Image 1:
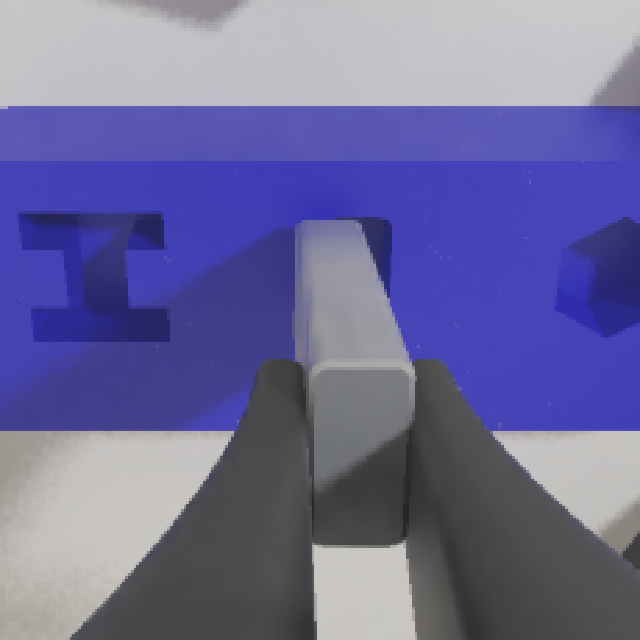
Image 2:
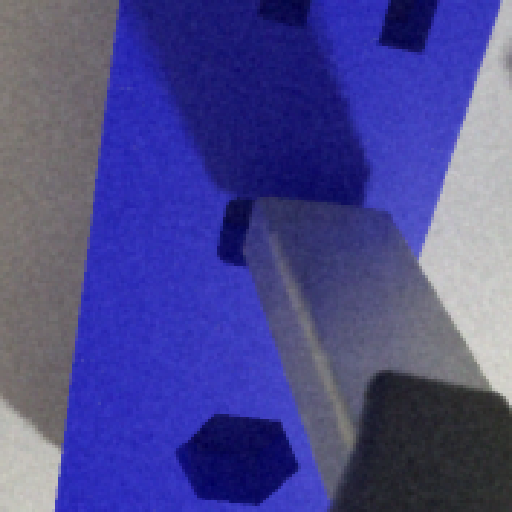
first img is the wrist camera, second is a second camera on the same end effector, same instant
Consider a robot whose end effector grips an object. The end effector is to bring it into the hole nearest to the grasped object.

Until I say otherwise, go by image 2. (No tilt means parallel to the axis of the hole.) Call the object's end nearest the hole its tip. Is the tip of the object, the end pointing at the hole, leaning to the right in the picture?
No
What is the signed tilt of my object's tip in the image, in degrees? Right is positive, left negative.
-8°
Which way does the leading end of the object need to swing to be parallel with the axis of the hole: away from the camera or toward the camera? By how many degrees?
3 degrees away
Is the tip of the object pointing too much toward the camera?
Yes
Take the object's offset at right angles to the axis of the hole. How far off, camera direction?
4.5 mm too close to the camera.
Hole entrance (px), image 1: [356, 279]
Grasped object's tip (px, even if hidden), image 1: [327, 283]
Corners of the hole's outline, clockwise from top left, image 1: [323, 217], [393, 217], [386, 337], [321, 337]
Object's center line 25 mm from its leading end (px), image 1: [335, 326]
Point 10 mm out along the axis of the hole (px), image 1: [359, 301]
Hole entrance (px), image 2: [291, 241]
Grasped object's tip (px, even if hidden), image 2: [317, 233]
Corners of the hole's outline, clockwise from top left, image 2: [227, 194], [369, 220], [351, 284], [214, 261]
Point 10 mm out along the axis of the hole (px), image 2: [295, 269]
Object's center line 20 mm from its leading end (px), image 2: [346, 298]
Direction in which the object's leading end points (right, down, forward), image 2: [-0.24, -0.60, 0.76]
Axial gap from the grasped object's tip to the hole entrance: 7.5 mm
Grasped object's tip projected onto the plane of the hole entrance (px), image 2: [313, 213]
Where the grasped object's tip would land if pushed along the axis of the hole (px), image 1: [325, 266]
